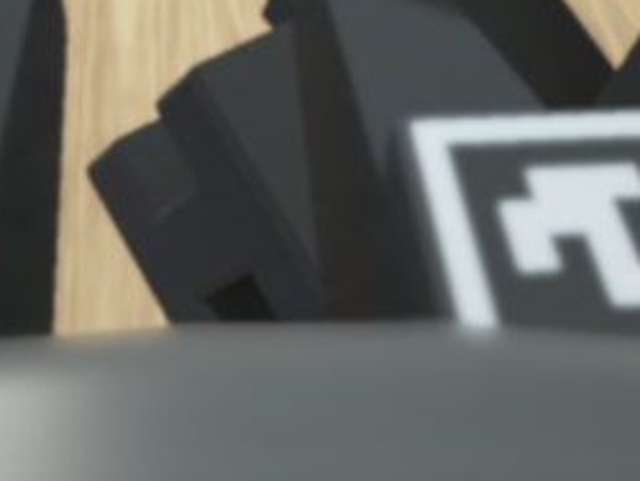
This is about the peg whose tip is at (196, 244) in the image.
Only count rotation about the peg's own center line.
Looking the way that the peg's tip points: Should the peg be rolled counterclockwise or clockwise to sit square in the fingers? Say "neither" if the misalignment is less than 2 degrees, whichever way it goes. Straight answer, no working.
Clockwise
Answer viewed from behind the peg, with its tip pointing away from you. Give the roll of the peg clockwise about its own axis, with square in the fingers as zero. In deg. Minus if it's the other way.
-26.6
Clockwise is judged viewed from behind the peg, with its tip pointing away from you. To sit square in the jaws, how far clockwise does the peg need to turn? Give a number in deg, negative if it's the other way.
+26.6
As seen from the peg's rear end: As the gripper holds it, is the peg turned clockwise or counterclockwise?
Counterclockwise
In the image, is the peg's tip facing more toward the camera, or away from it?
Toward
